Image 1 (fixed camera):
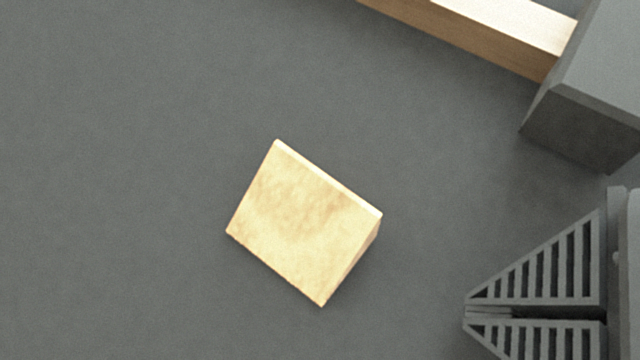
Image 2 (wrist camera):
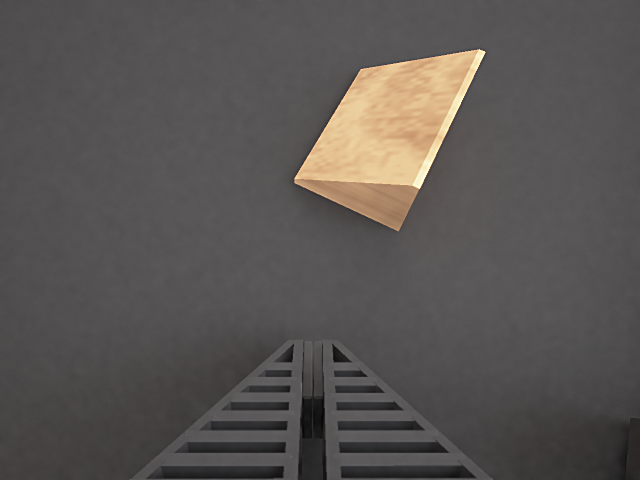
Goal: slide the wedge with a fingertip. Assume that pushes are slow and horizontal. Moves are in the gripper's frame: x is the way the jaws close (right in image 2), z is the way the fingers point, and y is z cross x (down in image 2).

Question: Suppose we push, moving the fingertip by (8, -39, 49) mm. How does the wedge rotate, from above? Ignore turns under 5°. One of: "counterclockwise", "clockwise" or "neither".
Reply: clockwise

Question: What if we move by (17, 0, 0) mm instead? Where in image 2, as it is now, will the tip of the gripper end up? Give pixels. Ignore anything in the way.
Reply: (378, 360)
